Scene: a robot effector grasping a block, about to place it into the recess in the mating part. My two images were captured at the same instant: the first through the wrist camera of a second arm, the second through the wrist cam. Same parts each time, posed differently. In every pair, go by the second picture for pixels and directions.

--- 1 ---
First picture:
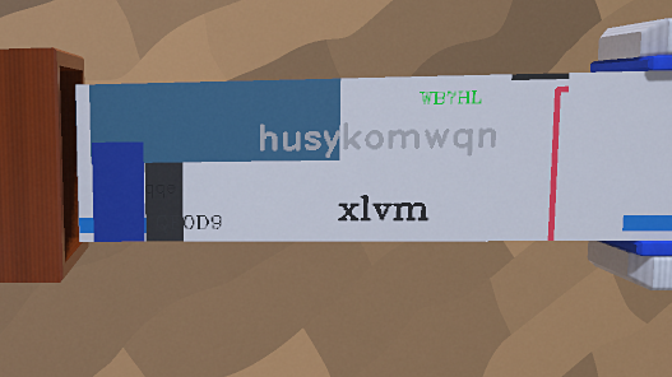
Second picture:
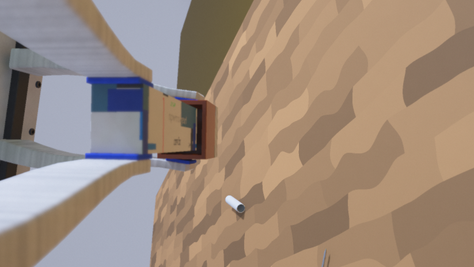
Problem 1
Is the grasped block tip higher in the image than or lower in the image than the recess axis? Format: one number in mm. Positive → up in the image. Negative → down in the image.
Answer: 0.0

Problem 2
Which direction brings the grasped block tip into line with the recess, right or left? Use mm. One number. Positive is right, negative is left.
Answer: 0.0

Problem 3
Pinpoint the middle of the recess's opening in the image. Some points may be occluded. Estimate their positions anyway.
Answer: (181, 129)

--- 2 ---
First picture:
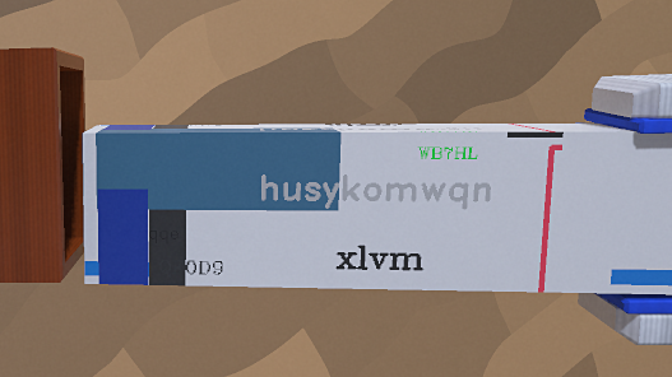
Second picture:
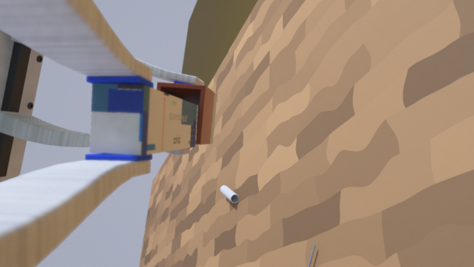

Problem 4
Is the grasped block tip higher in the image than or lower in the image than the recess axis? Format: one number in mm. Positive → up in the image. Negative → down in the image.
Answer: -6.7

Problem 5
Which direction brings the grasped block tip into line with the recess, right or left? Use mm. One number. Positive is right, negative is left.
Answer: -2.0

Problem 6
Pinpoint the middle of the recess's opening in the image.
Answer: (178, 113)

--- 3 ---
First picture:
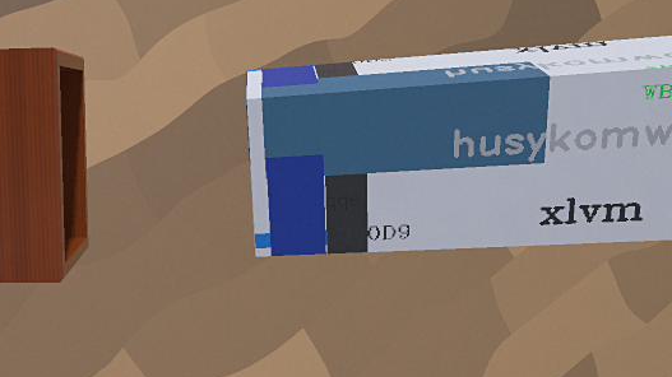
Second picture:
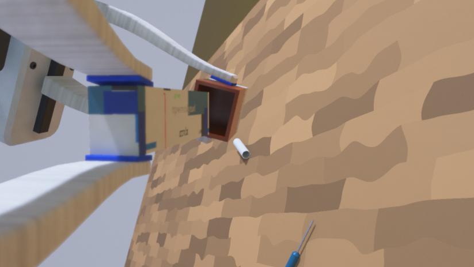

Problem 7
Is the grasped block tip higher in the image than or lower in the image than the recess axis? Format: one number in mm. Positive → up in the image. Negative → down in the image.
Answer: 1.1

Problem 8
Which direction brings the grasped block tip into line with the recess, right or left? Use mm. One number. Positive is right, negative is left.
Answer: 4.9

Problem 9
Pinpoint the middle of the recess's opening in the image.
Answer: (211, 111)

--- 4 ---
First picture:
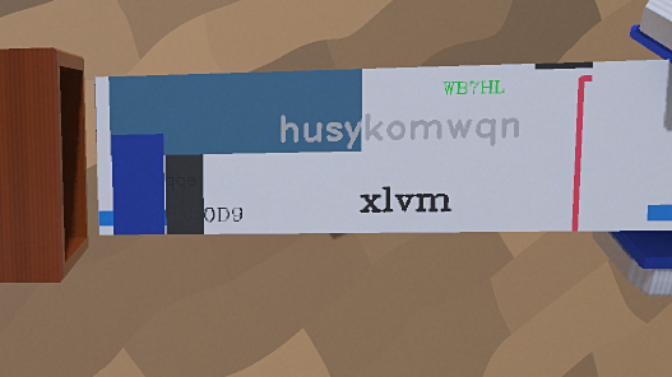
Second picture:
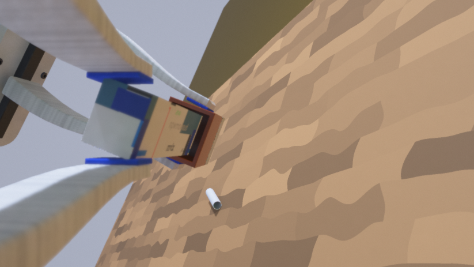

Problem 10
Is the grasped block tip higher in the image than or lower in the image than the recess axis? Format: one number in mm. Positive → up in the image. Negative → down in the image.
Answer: 1.0

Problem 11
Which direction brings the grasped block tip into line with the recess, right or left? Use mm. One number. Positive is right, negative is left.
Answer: -0.2

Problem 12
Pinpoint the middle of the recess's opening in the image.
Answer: (182, 131)
